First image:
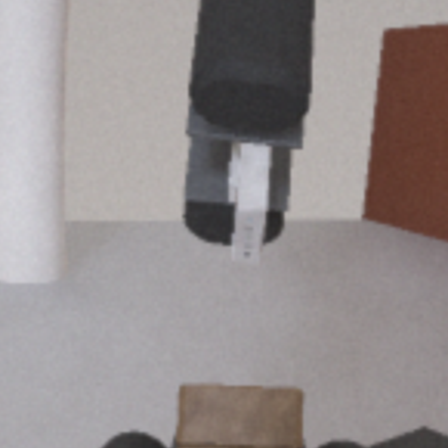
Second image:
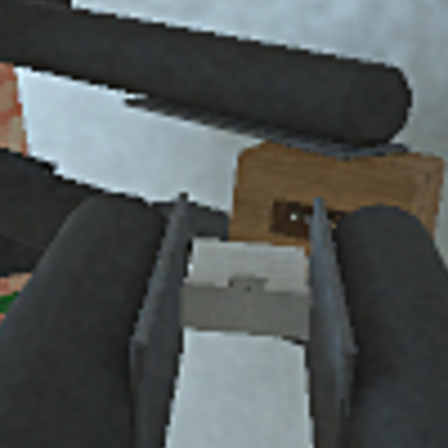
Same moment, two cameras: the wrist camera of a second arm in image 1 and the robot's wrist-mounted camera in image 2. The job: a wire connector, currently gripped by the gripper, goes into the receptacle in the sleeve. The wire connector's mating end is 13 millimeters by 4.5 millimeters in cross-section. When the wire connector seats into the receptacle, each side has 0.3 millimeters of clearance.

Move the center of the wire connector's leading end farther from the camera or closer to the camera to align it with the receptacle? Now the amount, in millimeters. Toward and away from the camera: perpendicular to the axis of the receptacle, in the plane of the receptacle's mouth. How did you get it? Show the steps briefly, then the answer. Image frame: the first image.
The first image: leading end at (248, 237), receptacle at (240, 399)
The second image: leading end at (248, 261), receptacle at (318, 224)
Let g be the gap along the axis, d the offset away from the first image's camera, and s the offset to the right in the first image
s ≈ 0.2 mm
In the first image it looks 24.4 mm out along the axis: 0.99 g - 0.15 d = 24.4
In the second image it looks -1.1 mm across the axis (down is positive): 0.7 d + 0.72 s = -1.1
Solving: g = 24.4 mm, d = -1.8 mm
So: Farther, 1.8 mm
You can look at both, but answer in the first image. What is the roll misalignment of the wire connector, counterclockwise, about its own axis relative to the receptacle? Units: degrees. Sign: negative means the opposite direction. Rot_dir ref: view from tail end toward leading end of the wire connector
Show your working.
Across its leading end, its midline runs from (233, 236) to (263, 239)
Matched to the receptacle, that would run from (233, 236) to (263, 238)
So it's rolled about 2° counterclockwise
So: 2
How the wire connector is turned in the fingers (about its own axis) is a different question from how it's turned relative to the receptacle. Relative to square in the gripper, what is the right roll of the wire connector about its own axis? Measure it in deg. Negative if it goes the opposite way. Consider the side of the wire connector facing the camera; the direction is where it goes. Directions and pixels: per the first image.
-2
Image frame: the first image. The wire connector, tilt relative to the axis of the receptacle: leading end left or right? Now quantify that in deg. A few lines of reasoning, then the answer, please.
Leading end at (248, 237)
10 mm back along its center line: (252, 186)
If it were straight, that would be at (251, 174)
The difference has a component of 2.0 px right
At about 6.44 px/mm, that's 2.0 / 6.44 = 0.3 mm
Its tail end leans asin(0.3 / 10) = 2° that way, so its leading end points left
So: Left, 2°
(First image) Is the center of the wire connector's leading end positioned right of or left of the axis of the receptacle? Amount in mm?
Right, 0.2 mm
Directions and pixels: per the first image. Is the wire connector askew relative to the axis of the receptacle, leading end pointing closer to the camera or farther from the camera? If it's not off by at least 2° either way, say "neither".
Closer
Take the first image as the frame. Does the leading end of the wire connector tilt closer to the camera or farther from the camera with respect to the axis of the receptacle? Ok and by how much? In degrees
Closer, 18°
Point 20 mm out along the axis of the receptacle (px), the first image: (246, 269)
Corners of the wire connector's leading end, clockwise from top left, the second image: (194, 237), (305, 247), (301, 284), (191, 274)
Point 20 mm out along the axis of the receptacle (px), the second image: (274, 254)
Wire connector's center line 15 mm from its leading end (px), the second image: (246, 303)
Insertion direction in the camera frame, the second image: [0.30, -0.14, 0.94]
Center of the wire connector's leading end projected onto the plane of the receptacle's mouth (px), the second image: (305, 223)
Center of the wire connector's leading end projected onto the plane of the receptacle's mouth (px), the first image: (242, 397)
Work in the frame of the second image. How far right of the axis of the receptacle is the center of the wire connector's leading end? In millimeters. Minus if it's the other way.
-1.8
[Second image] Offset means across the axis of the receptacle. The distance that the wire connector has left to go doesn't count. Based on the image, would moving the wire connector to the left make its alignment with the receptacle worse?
Yes
